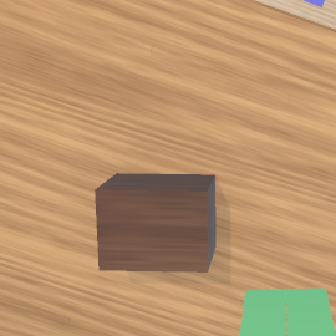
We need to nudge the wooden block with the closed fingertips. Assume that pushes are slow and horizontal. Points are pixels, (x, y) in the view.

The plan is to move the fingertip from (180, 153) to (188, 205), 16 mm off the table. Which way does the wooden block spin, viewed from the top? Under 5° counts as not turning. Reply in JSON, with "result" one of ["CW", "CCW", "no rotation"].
{"result": "CW"}
